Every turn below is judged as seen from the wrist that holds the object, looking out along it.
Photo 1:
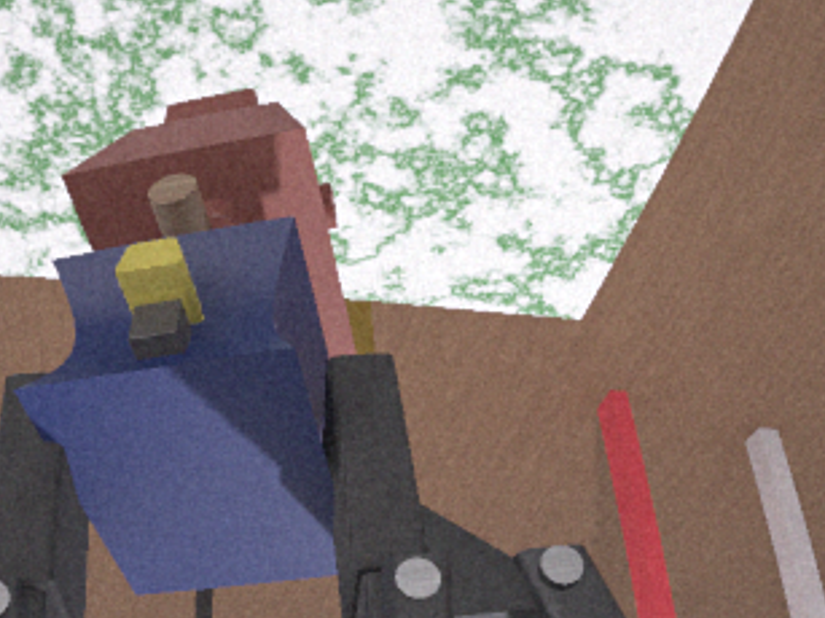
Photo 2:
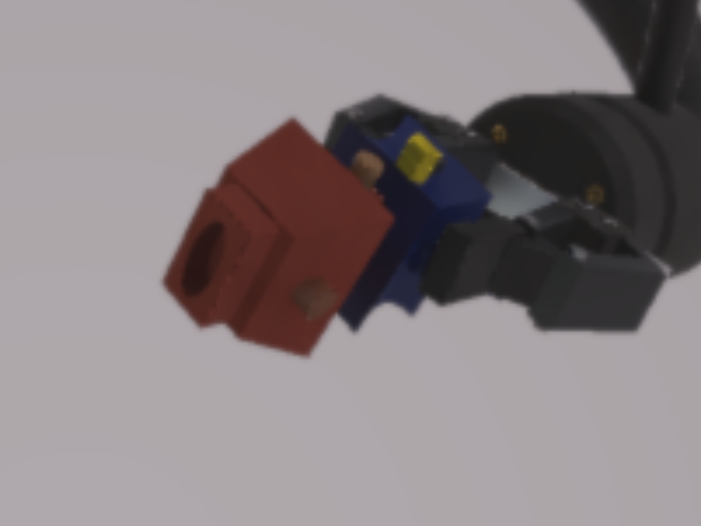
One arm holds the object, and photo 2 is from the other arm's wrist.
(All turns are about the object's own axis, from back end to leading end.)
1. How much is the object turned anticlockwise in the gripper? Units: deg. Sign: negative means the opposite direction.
11
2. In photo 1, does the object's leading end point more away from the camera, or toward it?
away
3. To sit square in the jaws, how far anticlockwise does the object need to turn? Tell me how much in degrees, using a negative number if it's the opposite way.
-11
